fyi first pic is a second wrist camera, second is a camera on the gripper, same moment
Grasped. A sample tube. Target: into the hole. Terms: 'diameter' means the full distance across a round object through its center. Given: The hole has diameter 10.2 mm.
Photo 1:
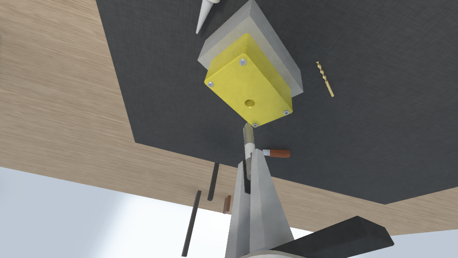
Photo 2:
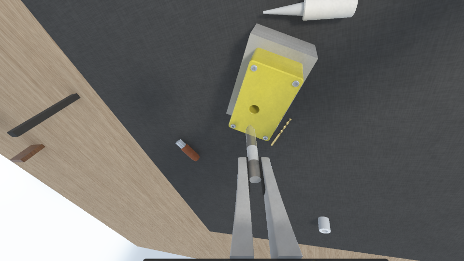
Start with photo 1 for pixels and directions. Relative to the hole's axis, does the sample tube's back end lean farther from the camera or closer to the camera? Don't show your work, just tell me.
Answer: Closer

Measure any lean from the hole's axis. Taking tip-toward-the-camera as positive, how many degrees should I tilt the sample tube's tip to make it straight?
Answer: 12 degrees

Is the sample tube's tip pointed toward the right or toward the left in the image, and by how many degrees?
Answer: Toward the left, 8°

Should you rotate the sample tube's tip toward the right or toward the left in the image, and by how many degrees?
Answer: Toward the right, 8°
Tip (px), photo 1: x=247, y=123
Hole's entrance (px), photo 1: x=249, y=103
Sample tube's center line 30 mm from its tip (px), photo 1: x=249, y=147
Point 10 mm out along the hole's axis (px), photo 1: x=249, y=111
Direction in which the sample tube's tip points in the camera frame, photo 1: [0.00, -0.67, 0.74]
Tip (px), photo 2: x=249, y=125
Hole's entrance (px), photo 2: x=254, y=109
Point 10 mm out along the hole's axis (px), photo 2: x=252, y=115
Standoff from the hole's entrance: 25.7 mm
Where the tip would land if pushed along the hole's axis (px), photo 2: x=254, y=109
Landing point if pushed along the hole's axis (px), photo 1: x=249, y=103

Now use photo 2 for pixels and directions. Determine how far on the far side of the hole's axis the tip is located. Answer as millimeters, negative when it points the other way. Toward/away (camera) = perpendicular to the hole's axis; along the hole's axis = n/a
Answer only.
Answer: -0.5
